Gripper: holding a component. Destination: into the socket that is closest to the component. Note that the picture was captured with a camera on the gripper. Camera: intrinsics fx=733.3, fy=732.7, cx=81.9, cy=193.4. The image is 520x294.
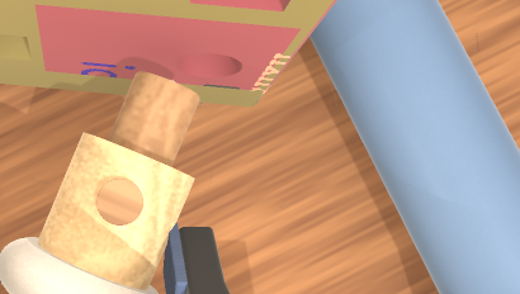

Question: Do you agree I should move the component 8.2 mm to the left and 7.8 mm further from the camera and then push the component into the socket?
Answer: No. That move goes the wrong way. Tilt the component's back end 18 degrees to the right and 10 degrees nearer to the camera, pivoting on its tip. Shift the component 8.2 mm to the right and 7.8 mm further from the camera. Then slide it straight in.

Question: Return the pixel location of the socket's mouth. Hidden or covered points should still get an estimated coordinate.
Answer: (208, 65)

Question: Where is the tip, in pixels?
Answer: (168, 84)

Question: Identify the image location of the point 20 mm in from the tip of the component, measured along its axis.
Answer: (132, 171)

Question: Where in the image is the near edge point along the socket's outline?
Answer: (210, 53)

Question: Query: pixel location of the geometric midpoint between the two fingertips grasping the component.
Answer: (82, 246)

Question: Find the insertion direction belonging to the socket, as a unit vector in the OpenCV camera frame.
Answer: [0.10, -0.98, 0.17]

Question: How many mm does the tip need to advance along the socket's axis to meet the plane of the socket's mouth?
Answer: 7.5 mm

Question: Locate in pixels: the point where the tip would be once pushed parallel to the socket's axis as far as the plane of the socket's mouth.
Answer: (171, 50)

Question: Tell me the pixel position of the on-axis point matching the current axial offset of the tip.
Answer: (206, 98)
